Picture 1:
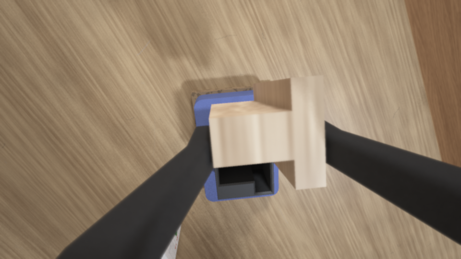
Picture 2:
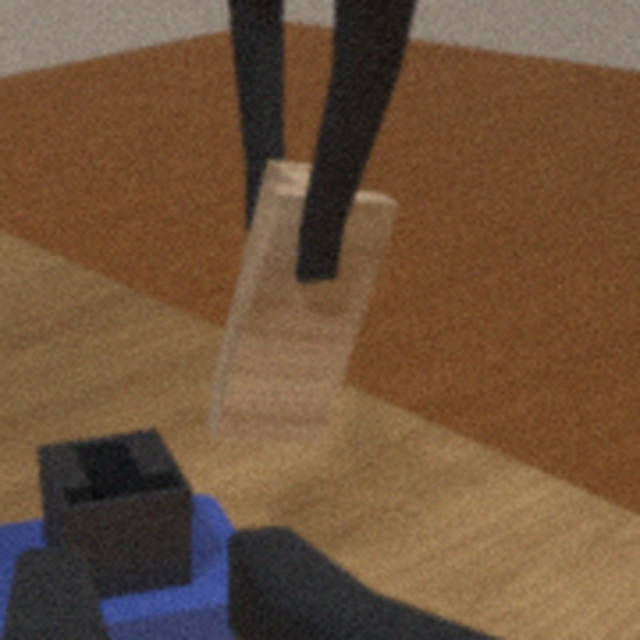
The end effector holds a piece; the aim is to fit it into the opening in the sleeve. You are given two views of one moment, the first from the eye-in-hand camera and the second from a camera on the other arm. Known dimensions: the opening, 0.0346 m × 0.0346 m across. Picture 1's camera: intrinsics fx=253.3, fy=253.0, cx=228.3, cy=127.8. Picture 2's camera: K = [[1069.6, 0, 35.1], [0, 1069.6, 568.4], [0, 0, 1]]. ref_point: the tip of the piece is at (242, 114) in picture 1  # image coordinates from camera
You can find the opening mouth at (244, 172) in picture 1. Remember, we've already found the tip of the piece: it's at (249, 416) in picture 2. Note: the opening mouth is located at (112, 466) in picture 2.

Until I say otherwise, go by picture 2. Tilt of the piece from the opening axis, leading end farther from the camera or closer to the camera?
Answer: closer

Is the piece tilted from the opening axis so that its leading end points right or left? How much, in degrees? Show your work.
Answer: Leading end at (249, 416)
50 mm back along its center line: (294, 255)
If it were straight, that would be at (258, 255)
The difference has a component of 36.2 px right
At about 3.68 px/mm, that's 36.2 / 3.68 = 9.8 mm
Its rear end leans asin(9.8 / 50) = 11° that way, so its leading end points left
Final answer: left, 11 degrees

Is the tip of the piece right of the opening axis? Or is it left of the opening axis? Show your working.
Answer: Leading end at (249, 416), opening at (112, 466)
Gap along the axis ≈ 9.8 mm
Pushed straight in, it lands at (247, 445)
Its miss has a component of 135.3 px right
Scale that way ≈ 3.28 px/mm
Offset = 135.3 / 3.28 = 41.3 mm
Final answer: right

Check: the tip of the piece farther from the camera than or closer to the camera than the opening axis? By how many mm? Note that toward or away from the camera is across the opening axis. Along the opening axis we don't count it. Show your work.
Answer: Picture 2: leading end at (249, 416), opening at (112, 466)
Picture 1: leading end at (242, 114), opening at (244, 172)
Let g be the gap along the axis, d the offset away from picture 2's camera, and s the offset to the right in picture 2
s ≈ 41.2 mm
In picture 2 it looks 13.5 mm out along the axis: 0.86 g + 0.51 d - 0.04 s = 13.5
In picture 1 it looks 5.7 mm across the axis (right is positive): -0.9 d + 0.43 s = 5.7
Solving: g = 9.7 mm, d = 13.4 mm
Final answer: farther, 13.4 mm
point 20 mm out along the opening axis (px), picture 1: (248, 189)
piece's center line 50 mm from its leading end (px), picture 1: (256, 127)
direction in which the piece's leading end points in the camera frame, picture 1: [-0.06, -0.15, 0.99]
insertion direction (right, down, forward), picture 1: [-0.05, -0.35, 0.94]
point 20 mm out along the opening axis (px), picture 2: (110, 407)
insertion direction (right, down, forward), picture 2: [0.06, 0.81, 0.58]
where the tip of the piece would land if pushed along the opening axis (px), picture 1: (240, 109)
